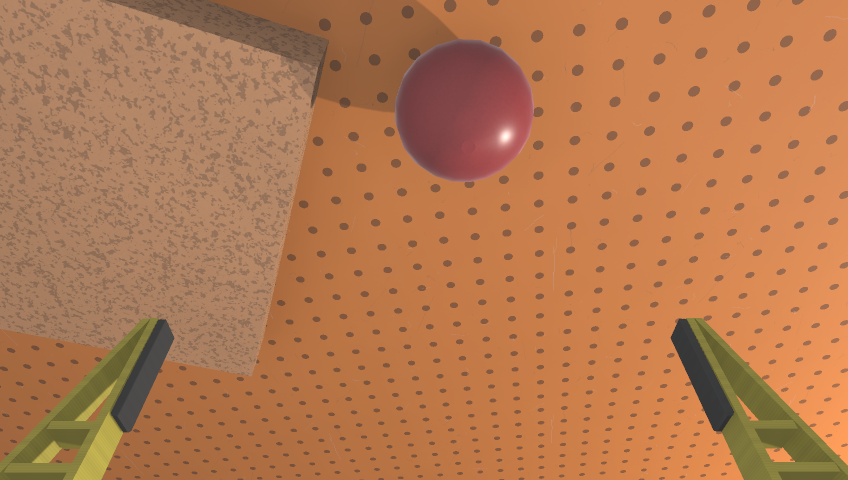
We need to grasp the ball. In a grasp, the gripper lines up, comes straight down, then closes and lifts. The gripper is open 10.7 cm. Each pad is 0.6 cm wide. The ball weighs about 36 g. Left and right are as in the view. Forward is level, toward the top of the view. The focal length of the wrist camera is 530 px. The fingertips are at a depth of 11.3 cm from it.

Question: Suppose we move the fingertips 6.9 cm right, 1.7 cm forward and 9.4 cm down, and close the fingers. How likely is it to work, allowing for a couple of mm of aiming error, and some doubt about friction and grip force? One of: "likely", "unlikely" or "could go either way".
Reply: unlikely

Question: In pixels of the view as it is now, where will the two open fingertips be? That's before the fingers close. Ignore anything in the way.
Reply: [470, 74] and [793, 75]

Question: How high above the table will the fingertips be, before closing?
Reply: 2.8 cm
